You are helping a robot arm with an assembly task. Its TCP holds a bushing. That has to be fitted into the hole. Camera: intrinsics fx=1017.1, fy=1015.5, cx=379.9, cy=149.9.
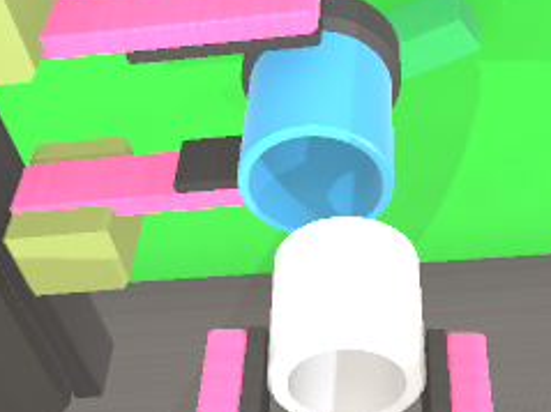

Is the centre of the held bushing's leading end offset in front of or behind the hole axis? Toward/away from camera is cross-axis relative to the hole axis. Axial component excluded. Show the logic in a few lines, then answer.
Leading end at (346, 266), hole at (315, 186)
Gap along the axis ≈ 20.9 mm
Pushed straight in, it lands at (349, 145)
Its miss has a component of 42.3 px toward the viewer
Scale that way ≈ 5.36 px/mm
Offset = 42.3 / 5.36 = 7.9 mm
Answer: in front

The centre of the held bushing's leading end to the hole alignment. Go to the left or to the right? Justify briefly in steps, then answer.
Leading end at (346, 266), hole at (315, 186)
Gap along the axis ≈ 20.9 mm
Pushed straight in, it lands at (349, 145)
Its miss has a component of 31.8 px to the right
Scale that way ≈ 7.46 px/mm
Offset = 31.8 / 7.46 = 4.3 mm
Answer: left

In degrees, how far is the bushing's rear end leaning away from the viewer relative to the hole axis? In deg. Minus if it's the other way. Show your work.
If it were straight, the bushing would be seen about 50° from end-on
It's seen about 49° from end-on
Its rear end leans 50 - 49 = 1° toward the viewer, so its leading end points away from the viewer
Answer: -1

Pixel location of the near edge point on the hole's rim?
(316, 136)

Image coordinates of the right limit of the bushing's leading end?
(417, 267)

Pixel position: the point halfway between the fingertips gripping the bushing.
(346, 356)

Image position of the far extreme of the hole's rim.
(314, 231)

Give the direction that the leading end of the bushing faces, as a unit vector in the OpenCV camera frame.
[-0.03, -0.68, 0.73]

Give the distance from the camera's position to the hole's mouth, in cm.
13.9 cm

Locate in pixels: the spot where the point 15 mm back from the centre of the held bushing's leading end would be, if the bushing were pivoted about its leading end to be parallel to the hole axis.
(344, 374)

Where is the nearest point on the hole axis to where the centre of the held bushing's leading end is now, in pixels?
(309, 307)
